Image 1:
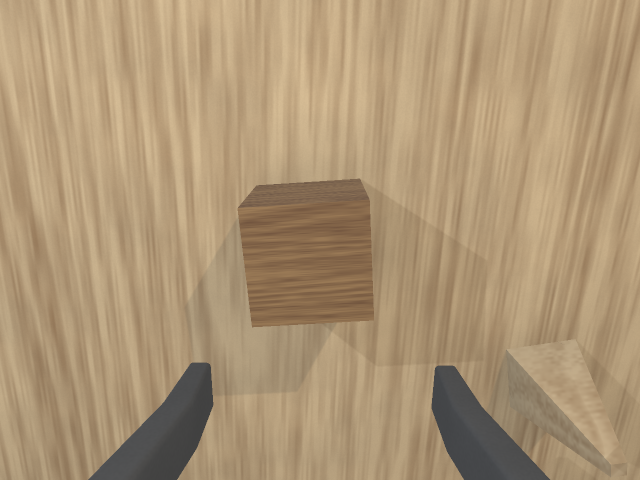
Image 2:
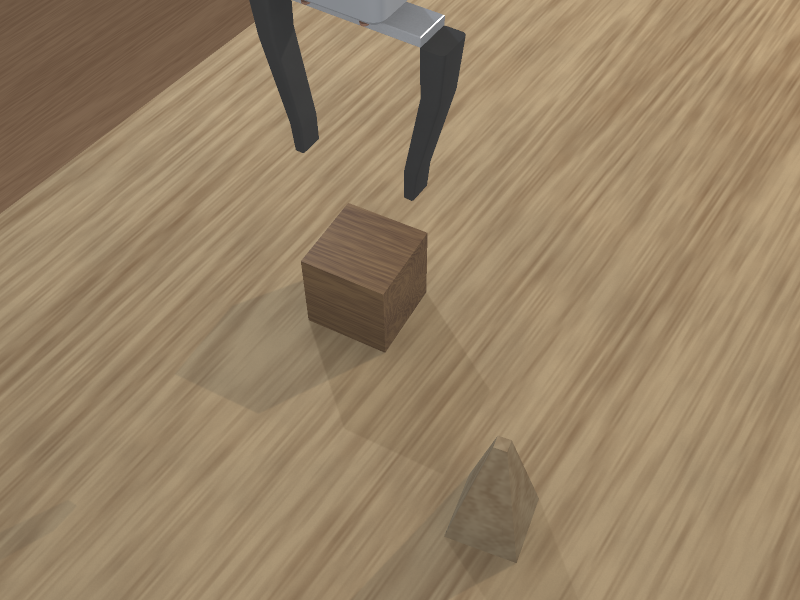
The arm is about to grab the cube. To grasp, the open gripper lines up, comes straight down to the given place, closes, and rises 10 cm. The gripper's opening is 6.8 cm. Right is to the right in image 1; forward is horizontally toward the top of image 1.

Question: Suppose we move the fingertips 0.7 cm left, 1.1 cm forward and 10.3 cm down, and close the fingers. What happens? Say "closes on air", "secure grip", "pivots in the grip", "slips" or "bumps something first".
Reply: secure grip

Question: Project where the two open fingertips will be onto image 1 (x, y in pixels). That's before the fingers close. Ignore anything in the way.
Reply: (243, 249) and (375, 250)
